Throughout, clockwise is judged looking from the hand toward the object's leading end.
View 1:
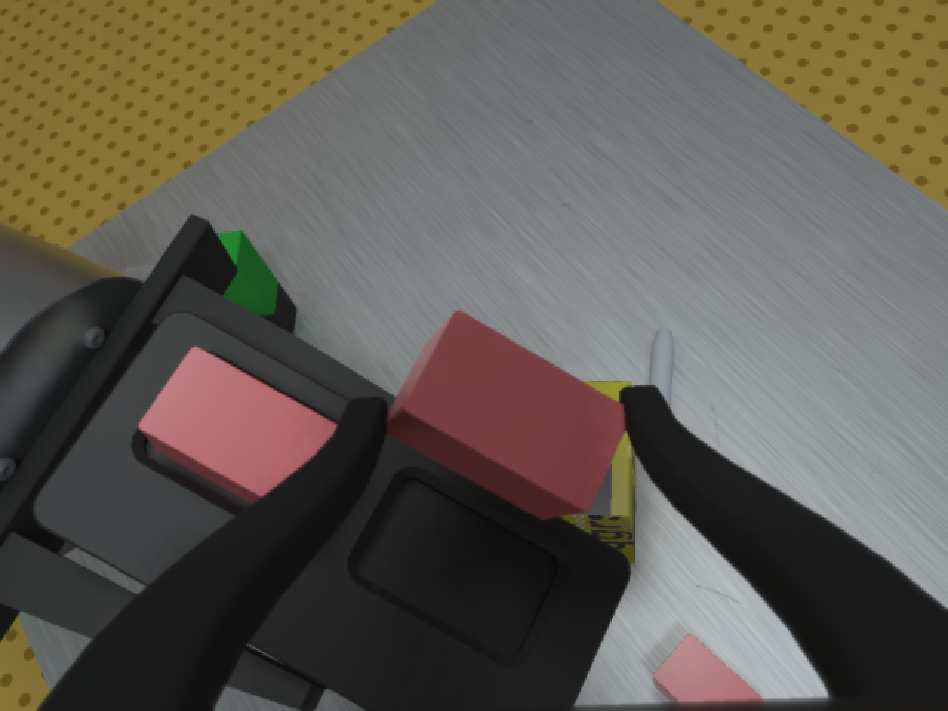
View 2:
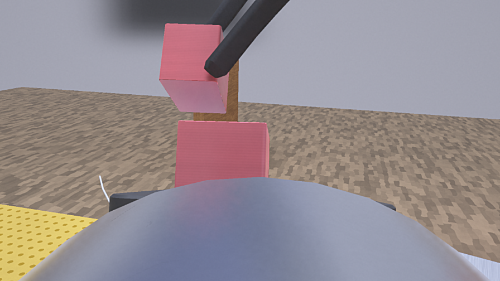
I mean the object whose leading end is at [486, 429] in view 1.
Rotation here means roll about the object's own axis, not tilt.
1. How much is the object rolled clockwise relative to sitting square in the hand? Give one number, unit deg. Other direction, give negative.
29
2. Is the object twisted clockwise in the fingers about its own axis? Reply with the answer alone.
yes
